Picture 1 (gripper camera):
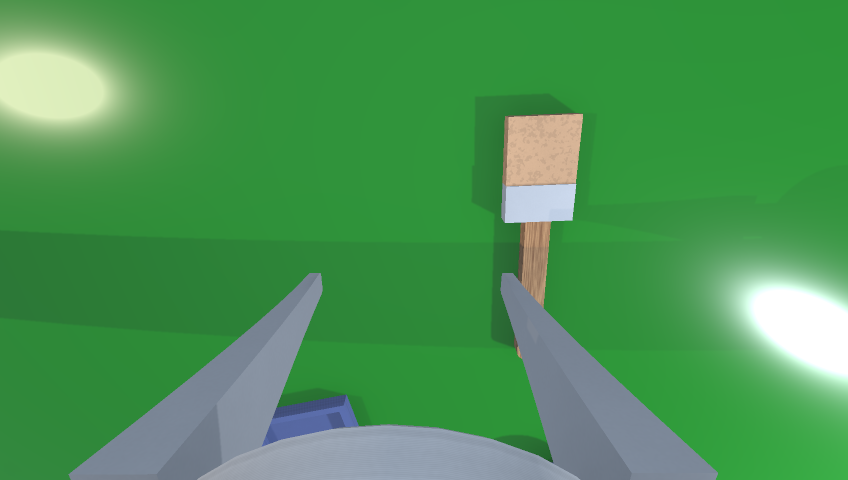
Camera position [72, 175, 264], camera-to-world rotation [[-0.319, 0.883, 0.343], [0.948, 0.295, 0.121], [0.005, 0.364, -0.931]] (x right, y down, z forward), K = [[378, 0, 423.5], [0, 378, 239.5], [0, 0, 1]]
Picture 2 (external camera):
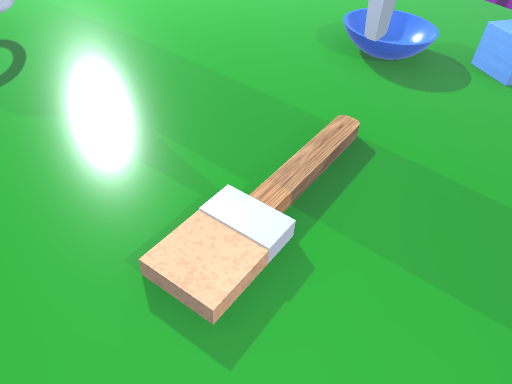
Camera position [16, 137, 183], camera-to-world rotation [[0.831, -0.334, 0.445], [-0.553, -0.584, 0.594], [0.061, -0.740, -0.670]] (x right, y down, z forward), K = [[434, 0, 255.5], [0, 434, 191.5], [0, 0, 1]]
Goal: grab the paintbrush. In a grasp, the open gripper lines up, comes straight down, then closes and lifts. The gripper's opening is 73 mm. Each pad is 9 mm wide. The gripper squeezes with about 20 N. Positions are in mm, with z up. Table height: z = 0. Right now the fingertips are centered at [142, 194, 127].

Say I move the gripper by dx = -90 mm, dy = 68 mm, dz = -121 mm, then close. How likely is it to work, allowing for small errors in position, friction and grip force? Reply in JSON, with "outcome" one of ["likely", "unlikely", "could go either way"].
{"outcome": "unlikely"}

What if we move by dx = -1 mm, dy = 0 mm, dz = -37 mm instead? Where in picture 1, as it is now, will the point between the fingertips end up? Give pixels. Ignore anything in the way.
[414, 244]

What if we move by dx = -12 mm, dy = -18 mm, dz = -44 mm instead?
[387, 210]

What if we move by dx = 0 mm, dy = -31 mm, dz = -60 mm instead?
[359, 214]

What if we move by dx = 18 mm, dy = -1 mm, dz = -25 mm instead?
[400, 288]

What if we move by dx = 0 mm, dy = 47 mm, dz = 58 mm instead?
[566, 425]

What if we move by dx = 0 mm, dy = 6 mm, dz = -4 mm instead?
[425, 280]

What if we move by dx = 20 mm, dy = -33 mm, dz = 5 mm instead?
[317, 306]

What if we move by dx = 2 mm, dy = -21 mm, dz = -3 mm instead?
[362, 268]
